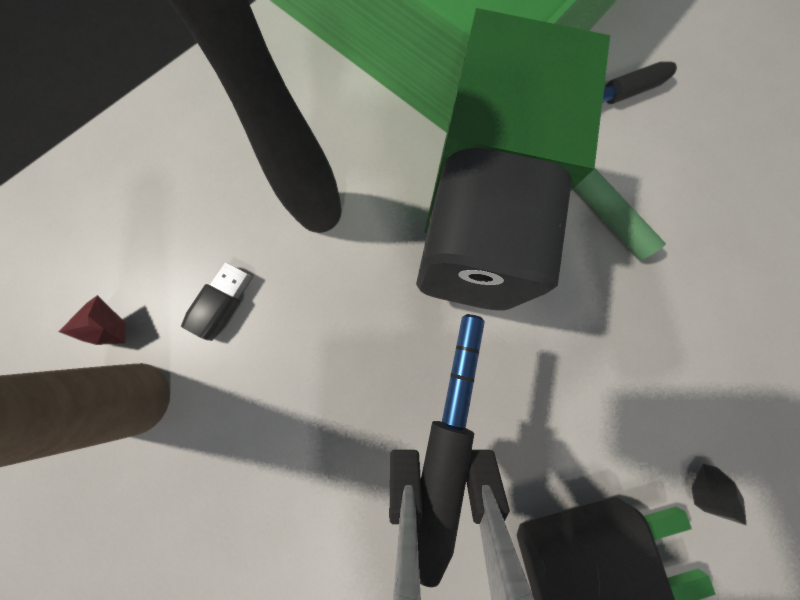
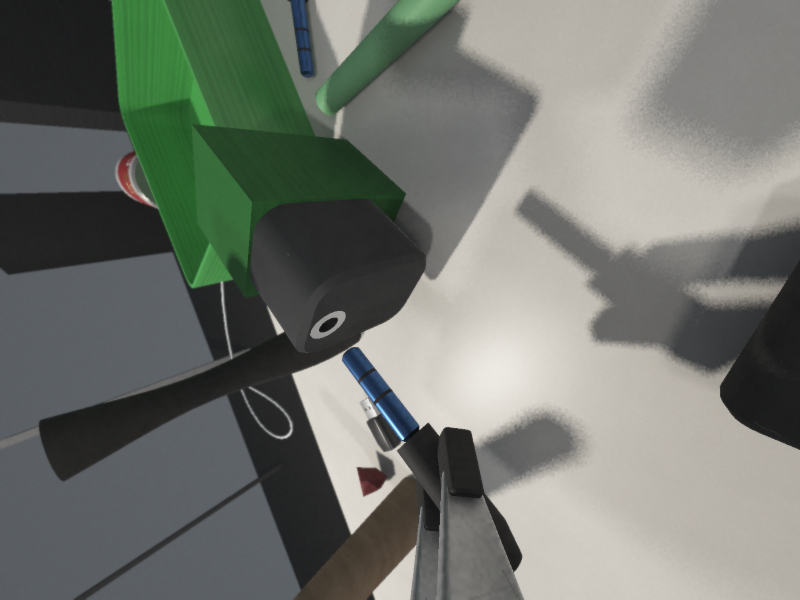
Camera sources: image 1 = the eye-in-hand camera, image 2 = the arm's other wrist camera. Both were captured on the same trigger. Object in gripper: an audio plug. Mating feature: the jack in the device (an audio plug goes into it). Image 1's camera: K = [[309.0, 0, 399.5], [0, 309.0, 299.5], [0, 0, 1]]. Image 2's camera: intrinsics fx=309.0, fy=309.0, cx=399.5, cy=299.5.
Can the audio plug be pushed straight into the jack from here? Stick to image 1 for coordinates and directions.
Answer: Yes. It's lined up and straight, so guide it straight in.
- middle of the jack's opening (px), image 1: (480, 277)
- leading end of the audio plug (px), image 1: (473, 316)
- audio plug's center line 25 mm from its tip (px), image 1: (456, 407)
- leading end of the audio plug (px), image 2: (348, 351)
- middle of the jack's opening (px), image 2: (328, 324)
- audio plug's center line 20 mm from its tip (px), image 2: (389, 405)
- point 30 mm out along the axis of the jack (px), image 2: (386, 402)
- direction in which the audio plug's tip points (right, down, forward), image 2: [-0.63, -0.70, 0.35]
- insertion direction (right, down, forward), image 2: [-0.62, -0.70, 0.36]
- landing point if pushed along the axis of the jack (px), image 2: (328, 324)
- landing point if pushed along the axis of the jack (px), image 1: (480, 277)
